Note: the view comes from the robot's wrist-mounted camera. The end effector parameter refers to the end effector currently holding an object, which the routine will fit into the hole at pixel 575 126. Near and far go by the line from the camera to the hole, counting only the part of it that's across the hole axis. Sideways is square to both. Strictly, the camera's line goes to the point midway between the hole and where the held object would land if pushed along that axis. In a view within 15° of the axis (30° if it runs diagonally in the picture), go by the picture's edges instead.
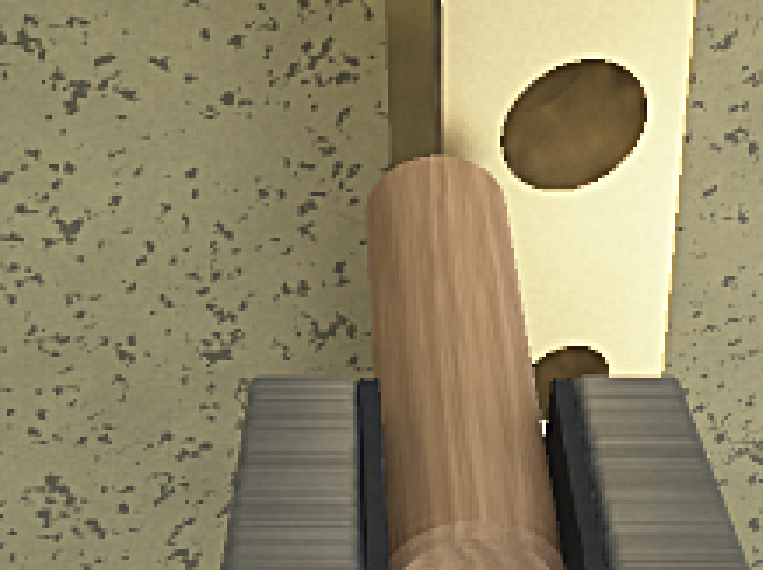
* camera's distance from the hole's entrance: 17.7 cm
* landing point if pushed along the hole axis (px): (430, 196)
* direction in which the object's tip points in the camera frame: [0.00, -0.59, 0.81]
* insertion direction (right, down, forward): [-0.24, -0.53, 0.81]

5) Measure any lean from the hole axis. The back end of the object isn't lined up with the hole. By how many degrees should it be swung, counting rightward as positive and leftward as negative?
+14°
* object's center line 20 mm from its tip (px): (448, 335)
